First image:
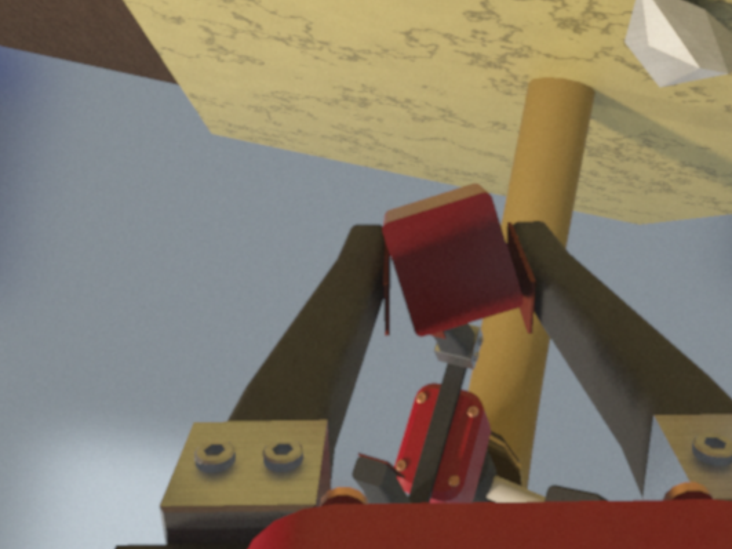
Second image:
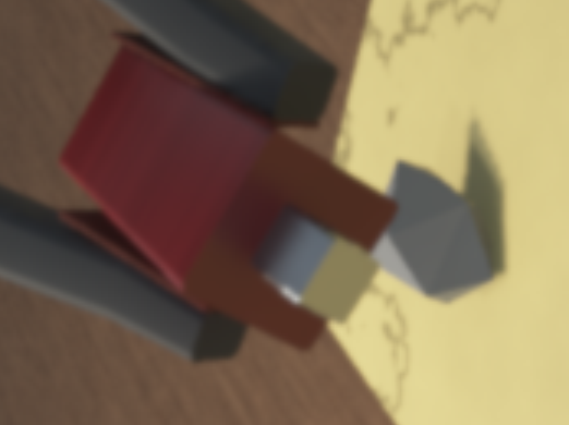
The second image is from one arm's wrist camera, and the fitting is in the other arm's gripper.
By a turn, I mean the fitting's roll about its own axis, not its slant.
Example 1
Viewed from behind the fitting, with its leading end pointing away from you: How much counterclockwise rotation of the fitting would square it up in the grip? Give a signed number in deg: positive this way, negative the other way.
-16

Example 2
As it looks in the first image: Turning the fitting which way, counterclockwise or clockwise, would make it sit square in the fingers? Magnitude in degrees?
clockwise, 16°

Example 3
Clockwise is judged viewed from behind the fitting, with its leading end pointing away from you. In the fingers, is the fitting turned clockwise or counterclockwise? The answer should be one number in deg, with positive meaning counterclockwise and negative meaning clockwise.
16

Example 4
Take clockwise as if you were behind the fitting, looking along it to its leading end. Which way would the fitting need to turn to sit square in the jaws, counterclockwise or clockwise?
clockwise
